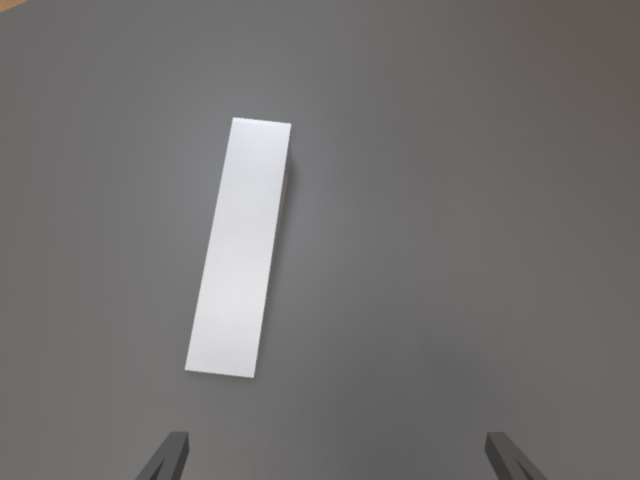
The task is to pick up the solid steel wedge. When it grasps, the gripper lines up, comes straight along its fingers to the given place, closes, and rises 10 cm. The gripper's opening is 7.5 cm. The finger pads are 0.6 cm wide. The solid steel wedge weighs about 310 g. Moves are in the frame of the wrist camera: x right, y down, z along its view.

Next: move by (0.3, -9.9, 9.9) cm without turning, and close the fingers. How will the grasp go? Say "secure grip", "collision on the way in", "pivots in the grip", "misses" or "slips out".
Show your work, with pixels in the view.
Open fingertips: (257, 134) and (416, 138)
Their height above the table: 1.9 cm
Way in: a finger hits the solid steel wedge at (256, 141).
Answer: collision on the way in
